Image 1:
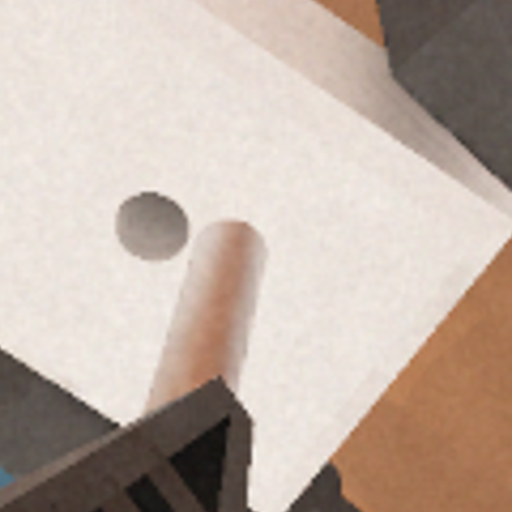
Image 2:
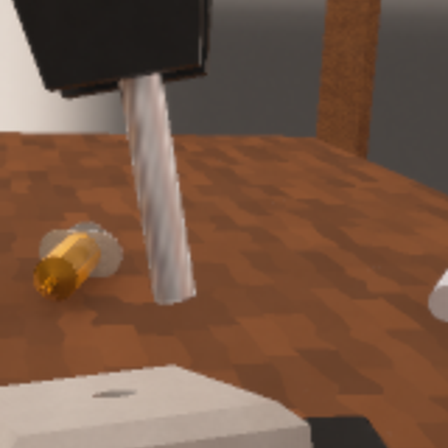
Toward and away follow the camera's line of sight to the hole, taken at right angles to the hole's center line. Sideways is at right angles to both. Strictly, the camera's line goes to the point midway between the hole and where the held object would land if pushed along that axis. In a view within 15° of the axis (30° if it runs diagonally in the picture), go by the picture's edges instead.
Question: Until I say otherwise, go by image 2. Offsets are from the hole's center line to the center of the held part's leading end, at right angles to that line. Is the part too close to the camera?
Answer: Yes.
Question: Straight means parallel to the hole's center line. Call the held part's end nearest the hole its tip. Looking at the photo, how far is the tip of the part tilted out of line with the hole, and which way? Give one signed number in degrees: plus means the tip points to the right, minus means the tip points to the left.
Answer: 4°
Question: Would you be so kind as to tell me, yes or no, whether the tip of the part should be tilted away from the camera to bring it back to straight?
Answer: No
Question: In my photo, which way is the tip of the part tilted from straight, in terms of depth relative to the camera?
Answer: Away from the camera
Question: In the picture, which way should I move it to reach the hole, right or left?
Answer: left
